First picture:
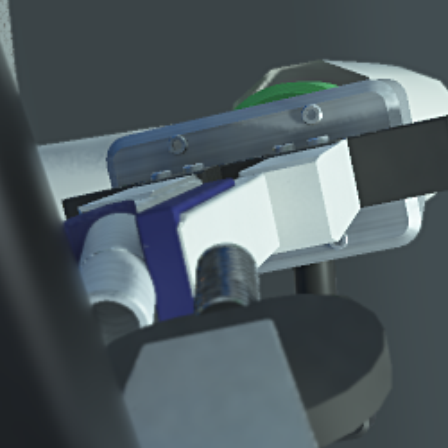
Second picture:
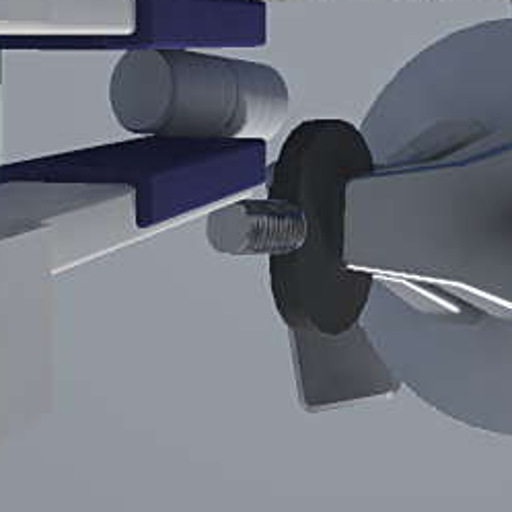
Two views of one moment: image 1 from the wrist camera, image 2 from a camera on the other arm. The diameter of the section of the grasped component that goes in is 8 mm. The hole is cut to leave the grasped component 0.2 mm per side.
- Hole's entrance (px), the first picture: (108, 328)
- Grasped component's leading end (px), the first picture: (226, 269)
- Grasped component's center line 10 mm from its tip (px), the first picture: (226, 308)
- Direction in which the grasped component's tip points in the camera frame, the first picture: [0.01, -0.47, 0.88]
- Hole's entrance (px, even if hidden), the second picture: (257, 103)
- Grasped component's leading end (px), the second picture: (226, 226)
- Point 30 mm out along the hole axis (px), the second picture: (371, 118)
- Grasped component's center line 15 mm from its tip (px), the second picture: (286, 226)
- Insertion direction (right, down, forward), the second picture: [-0.52, -0.12, -0.85]
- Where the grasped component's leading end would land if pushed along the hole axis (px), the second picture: (220, 226)
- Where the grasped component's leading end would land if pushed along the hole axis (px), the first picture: (226, 264)
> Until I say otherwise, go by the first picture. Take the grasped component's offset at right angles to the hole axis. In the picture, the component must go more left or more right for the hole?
More left
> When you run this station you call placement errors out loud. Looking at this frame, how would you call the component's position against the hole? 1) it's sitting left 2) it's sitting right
2
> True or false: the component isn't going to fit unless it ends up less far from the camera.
False
